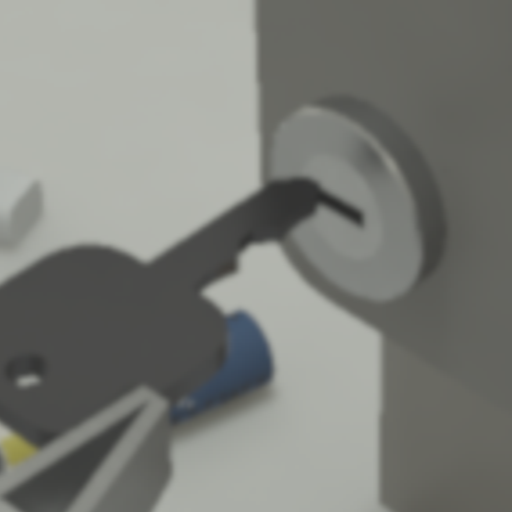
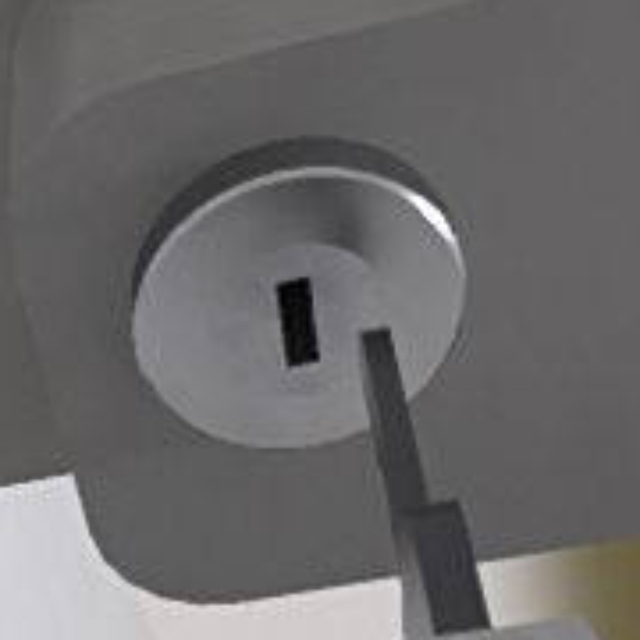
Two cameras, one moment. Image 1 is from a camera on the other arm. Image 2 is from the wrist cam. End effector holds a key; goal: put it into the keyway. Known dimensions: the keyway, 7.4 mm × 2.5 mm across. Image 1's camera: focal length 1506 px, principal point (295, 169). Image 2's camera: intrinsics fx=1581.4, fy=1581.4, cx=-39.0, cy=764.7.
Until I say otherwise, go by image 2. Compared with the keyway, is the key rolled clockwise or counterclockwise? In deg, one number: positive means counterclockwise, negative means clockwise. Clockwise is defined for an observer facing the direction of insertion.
-1
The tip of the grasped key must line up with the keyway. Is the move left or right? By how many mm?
4.7 mm left
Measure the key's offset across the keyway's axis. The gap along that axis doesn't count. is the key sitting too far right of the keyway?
yes
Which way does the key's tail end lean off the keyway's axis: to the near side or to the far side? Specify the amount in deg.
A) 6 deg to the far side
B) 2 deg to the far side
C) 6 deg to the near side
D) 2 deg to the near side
A
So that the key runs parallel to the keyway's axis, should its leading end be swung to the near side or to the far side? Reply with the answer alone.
Far side
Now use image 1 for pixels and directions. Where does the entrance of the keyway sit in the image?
(341, 207)
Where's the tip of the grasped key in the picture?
(314, 186)
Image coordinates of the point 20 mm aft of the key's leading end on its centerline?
(187, 272)
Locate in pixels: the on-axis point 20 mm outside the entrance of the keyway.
(207, 285)
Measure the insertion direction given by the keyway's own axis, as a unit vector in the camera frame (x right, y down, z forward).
[0.72, -0.40, 0.57]
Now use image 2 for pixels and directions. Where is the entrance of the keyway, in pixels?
(298, 322)
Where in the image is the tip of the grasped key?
(370, 339)
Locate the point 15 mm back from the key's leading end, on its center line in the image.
(404, 495)
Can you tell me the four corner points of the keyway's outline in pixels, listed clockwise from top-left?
(274, 282), (309, 275), (320, 361), (286, 367)
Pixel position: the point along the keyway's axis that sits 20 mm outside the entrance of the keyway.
(328, 505)
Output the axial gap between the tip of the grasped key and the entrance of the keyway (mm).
3.9
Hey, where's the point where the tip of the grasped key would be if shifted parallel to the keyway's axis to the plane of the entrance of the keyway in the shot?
(363, 306)
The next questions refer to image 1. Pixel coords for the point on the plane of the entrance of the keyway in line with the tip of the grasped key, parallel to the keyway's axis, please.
(339, 172)
